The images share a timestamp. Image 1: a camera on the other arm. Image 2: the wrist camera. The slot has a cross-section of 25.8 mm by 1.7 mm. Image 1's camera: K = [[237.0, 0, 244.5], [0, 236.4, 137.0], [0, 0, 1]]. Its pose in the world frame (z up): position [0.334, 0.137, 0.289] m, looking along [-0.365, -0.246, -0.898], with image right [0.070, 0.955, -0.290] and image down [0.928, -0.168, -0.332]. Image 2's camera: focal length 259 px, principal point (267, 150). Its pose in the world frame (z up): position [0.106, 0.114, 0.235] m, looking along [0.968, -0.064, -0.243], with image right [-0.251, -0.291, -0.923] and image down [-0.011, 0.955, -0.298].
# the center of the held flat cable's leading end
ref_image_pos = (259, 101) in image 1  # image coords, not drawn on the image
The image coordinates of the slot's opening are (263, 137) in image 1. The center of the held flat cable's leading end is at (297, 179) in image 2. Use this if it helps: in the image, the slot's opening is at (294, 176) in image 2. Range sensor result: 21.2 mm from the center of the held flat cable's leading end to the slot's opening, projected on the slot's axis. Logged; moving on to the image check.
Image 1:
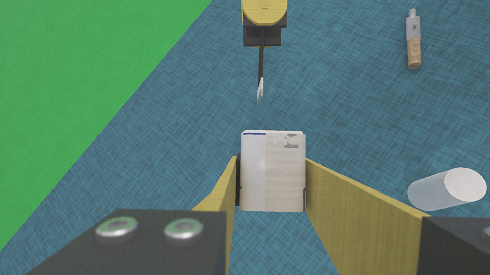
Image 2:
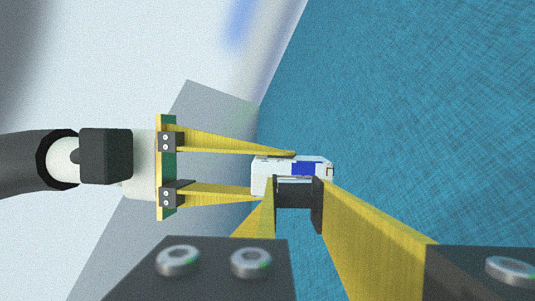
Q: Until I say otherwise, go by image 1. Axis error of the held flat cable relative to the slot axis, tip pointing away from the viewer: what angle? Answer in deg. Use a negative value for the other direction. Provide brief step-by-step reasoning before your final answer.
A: Tip at (259, 101)
30 mm back along its center line: (261, 51)
If it were straight, that would be at (260, 52)
The difference has a component of 0.8 px toward the viewer
At about 0.79 px/mm, that's 0.8 / 0.79 = 1.0 mm
Its rear end leans asin(1.0 / 30) = 2° that way, so its tip points away from the viewer
=> +2

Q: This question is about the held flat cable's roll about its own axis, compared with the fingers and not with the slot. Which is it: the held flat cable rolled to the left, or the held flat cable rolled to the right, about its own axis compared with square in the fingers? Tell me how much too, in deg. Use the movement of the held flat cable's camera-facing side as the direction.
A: 2° right

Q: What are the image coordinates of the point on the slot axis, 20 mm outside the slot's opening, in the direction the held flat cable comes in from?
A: (263, 103)

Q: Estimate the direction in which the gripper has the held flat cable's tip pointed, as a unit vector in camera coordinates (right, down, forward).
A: [-0.03, 1.00, -0.07]

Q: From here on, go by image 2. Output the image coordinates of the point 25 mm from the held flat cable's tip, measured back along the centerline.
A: (300, 189)

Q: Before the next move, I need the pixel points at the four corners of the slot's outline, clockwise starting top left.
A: (276, 175), (311, 176), (311, 178), (276, 177)

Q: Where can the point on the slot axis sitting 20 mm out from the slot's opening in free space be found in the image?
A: (296, 183)

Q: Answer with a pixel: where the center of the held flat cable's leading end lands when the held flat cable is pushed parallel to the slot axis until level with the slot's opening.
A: (294, 173)

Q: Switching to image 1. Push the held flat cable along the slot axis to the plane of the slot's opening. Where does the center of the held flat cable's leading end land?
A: (259, 137)

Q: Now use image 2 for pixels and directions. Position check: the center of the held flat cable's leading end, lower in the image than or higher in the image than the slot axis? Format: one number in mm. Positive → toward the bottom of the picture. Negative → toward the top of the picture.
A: -2.5

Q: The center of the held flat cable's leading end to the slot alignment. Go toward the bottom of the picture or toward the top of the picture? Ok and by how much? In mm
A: 2.5 mm down
